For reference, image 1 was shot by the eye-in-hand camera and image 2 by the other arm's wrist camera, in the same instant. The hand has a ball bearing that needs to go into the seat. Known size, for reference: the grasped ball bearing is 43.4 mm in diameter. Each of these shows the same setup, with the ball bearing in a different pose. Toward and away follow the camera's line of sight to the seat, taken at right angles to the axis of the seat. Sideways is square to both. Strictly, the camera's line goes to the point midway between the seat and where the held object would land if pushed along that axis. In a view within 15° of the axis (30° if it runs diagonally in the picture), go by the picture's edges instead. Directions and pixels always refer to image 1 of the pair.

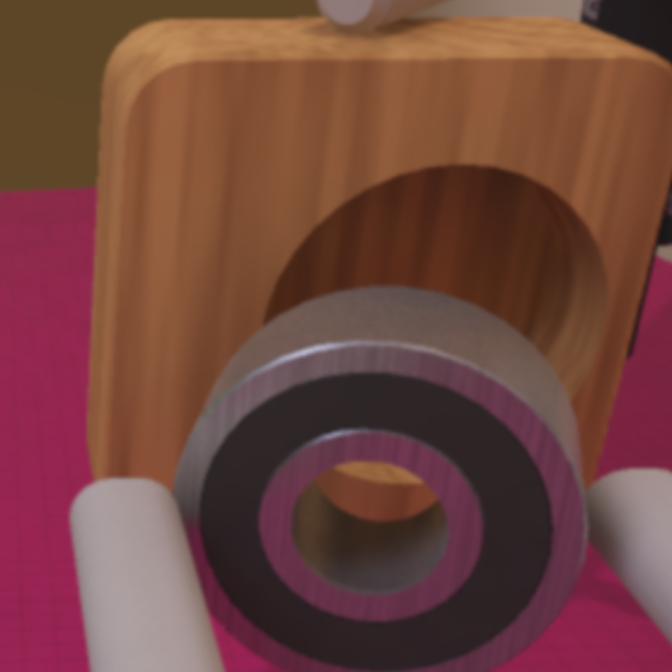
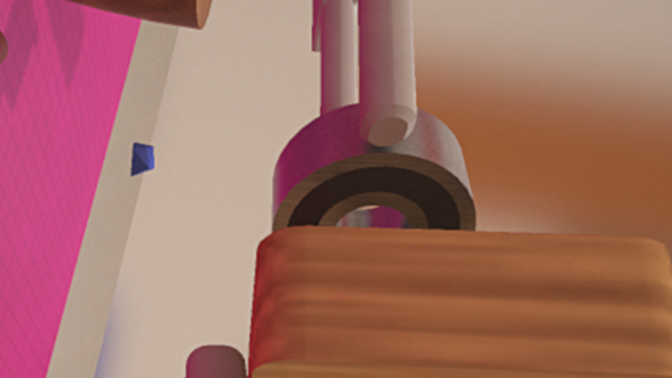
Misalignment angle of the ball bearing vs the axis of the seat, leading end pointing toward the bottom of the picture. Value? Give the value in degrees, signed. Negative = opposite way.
0
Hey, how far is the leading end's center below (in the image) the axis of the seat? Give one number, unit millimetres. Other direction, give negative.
9.4
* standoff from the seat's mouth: 17.4 mm

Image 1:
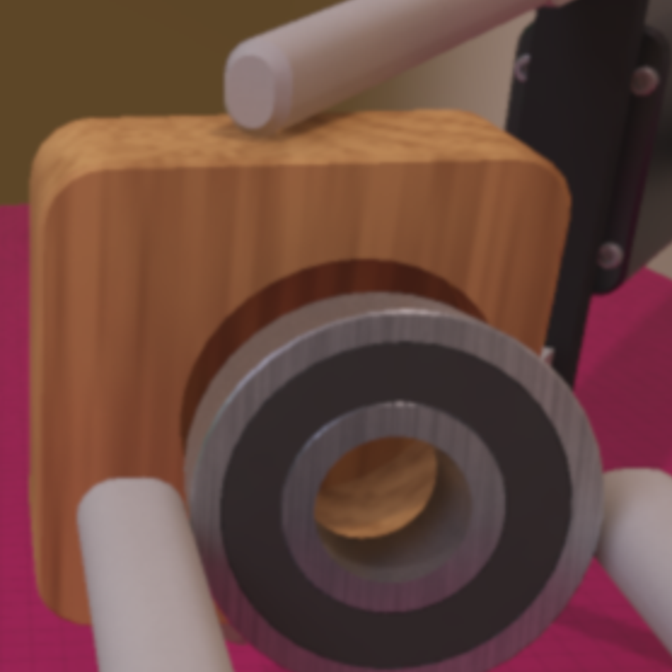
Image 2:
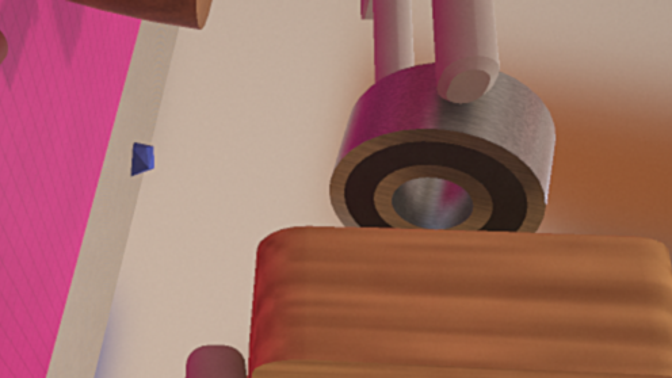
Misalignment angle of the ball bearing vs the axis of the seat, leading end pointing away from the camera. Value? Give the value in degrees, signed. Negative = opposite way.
16
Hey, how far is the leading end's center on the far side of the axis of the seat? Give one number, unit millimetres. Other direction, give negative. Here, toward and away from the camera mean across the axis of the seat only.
-3.0
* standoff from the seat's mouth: 21.1 mm

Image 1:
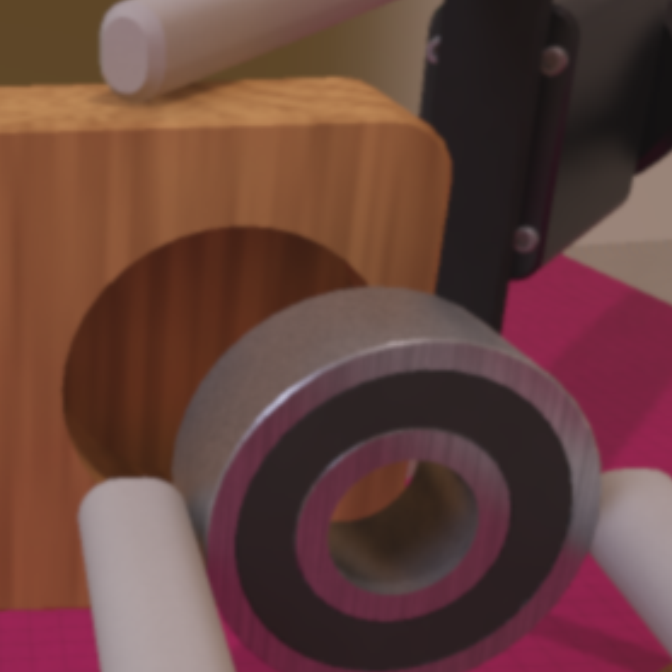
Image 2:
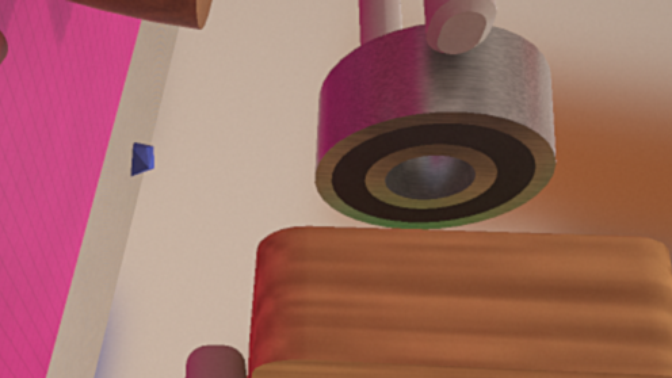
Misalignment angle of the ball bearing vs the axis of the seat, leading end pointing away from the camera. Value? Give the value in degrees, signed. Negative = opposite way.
0
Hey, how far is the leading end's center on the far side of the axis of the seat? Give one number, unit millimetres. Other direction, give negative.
7.6
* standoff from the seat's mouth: 18.3 mm

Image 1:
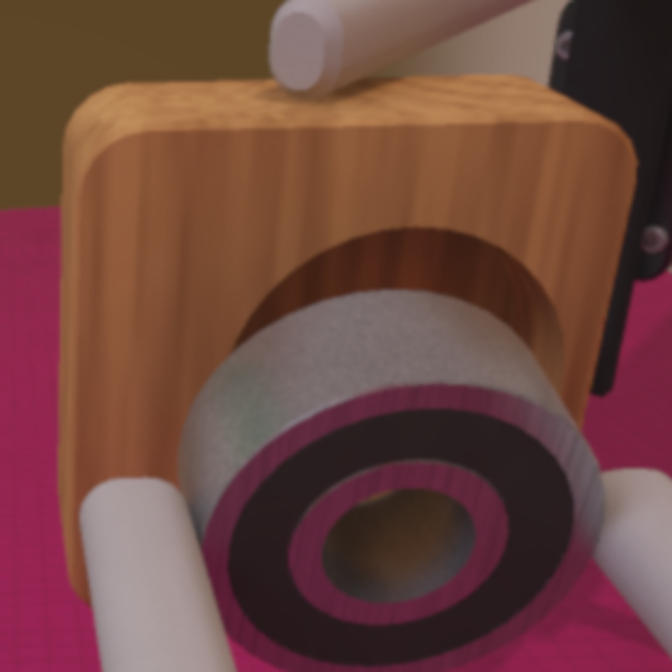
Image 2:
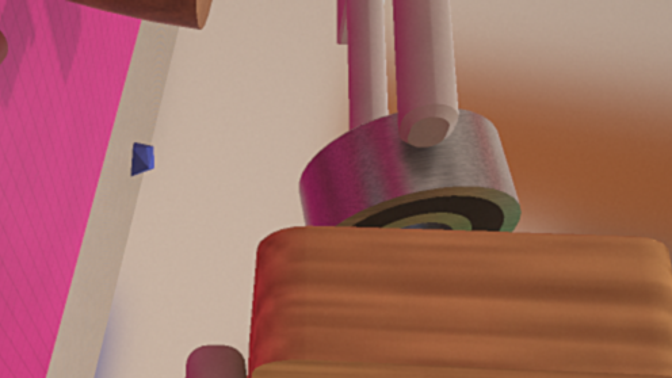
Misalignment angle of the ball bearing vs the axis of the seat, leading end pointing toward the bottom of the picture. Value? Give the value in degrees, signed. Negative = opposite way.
-10
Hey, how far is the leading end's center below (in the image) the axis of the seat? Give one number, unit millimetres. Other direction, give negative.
1.0
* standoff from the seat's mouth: 15.0 mm
